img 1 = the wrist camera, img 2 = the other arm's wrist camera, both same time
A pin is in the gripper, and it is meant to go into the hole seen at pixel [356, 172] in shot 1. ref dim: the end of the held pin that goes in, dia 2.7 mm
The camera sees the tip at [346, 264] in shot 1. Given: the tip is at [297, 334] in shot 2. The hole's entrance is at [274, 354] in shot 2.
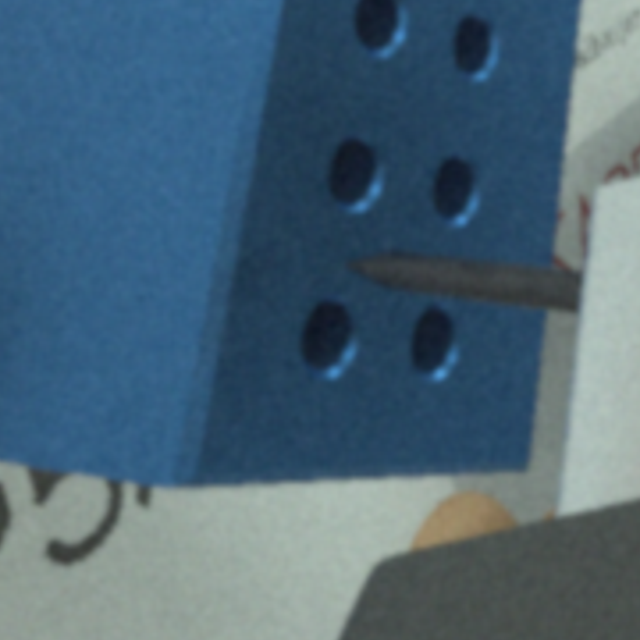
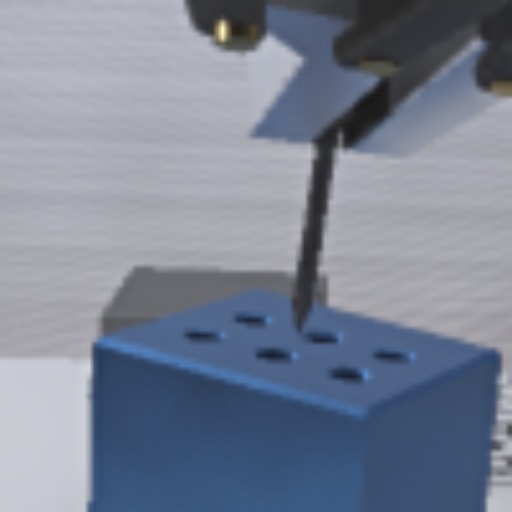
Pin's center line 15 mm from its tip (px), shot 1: [518, 285]
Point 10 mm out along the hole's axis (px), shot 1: [455, 174]
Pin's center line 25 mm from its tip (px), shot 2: [325, 147]
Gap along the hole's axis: 5.7 mm
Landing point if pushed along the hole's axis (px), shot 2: [295, 374]
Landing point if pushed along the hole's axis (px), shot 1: [289, 260]
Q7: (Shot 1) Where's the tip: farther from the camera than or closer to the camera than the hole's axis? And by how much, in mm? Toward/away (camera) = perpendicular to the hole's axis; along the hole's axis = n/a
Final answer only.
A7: Closer, 5.8 mm
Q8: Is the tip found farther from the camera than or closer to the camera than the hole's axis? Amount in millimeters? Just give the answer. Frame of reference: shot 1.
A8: Closer, 5.8 mm
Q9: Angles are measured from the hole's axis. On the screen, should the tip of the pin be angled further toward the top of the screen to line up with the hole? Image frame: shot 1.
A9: No
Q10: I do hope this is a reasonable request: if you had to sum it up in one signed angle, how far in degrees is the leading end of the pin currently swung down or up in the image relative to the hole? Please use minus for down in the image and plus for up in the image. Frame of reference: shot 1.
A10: +2.8°
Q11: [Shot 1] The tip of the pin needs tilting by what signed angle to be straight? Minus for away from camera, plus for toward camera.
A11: -4.5°
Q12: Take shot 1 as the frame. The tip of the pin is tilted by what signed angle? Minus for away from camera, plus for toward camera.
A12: +4.5°
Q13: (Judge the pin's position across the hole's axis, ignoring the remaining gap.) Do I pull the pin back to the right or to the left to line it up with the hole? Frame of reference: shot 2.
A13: left
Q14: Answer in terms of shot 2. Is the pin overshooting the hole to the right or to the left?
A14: right
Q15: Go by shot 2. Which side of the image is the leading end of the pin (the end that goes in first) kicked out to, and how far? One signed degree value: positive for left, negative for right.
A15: 4.7°
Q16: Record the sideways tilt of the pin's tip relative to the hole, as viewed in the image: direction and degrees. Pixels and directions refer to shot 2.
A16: Left, 4.7°
